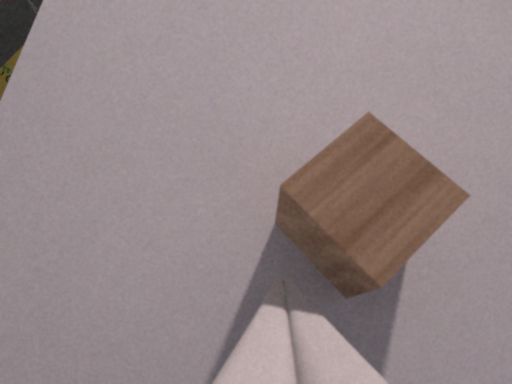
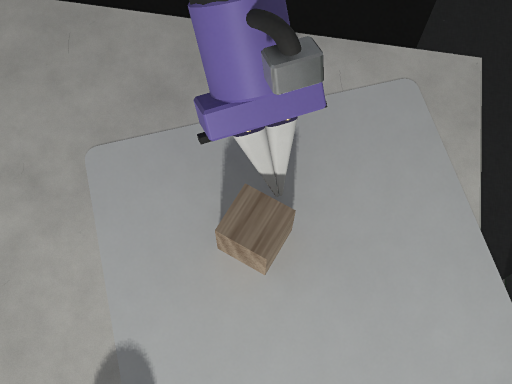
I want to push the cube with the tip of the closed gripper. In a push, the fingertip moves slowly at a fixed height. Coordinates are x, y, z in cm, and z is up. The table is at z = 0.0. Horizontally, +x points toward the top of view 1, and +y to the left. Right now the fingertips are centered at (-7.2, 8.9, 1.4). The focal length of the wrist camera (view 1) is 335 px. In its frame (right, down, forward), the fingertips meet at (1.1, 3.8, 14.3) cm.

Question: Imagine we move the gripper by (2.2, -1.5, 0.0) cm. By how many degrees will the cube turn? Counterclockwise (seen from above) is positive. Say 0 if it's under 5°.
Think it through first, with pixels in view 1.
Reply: The push goes from (283, 280) to (315, 230).
In view 1, it goes mostly up.
The center of mass is at (356, 211). Projected to the push's height, it's at (350, 218).
The push's line passes left of the center of mass.
Pushing up, left of the center of mass, turns it clockwise.
Answer: -8
